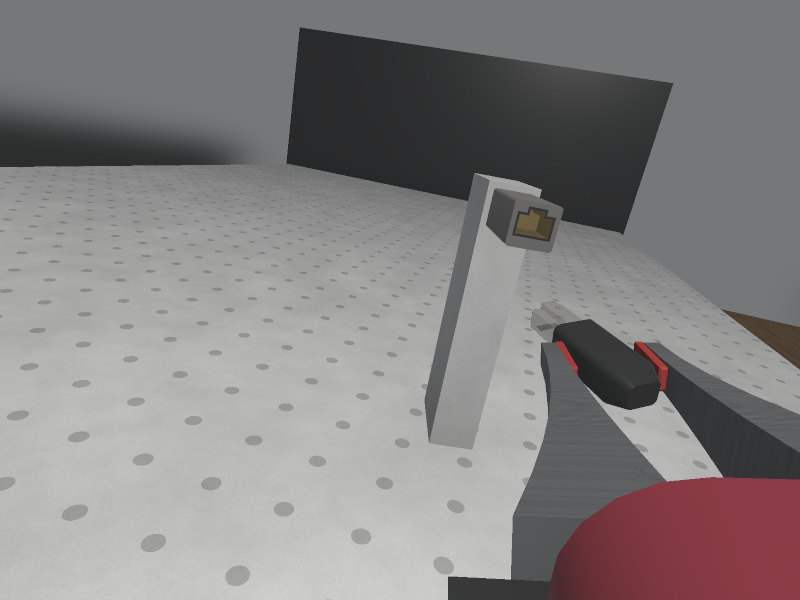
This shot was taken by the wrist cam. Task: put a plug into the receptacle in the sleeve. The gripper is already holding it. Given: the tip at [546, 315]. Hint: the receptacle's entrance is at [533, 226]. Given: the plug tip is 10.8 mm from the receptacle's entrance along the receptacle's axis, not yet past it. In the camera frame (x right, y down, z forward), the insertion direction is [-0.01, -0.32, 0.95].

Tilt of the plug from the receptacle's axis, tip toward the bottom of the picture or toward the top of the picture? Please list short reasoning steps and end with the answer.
Tip at [546, 315]
30 mm back along its center line: [601, 361]
If it were straight, that would be at [576, 352]
The difference has a component of 10.8 px toward the bottom of the picture
At about 3.16 px/mm, that's 10.8 / 3.16 = 3.4 mm
Its back end leans asin(3.4 / 30) = 7° that way, so its tip points toward the top of the picture
Answer: Up
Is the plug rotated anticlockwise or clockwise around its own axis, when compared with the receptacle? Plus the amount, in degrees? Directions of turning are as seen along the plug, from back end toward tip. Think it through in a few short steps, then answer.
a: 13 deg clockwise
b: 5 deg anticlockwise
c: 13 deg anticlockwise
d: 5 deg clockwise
Across its tip, its midline runs from [544, 326] to [547, 304]
Matched to the receptacle, that would run from [542, 326] to [549, 304]
So it's rolled about 13° anticlockwise
Answer: c
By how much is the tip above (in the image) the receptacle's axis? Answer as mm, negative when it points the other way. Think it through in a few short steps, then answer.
Tip at [546, 315], receptacle at [533, 226]
Gap along the axis ≈ 10.8 mm
Pushed straight in, it lands at [537, 305]
Its miss has a component of 79.0 px toward the bottom of the picture
Scale that way ≈ 2.71 px/mm
Offset = 79.0 / 2.71 = 29.2 mm
Answer: -29.2
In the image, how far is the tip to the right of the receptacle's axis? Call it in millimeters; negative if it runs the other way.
3.9
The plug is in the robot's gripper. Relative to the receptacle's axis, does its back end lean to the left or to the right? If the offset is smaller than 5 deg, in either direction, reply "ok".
Right
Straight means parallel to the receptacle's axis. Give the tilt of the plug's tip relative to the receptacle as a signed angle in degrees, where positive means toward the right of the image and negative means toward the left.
-15°
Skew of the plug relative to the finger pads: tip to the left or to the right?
Left
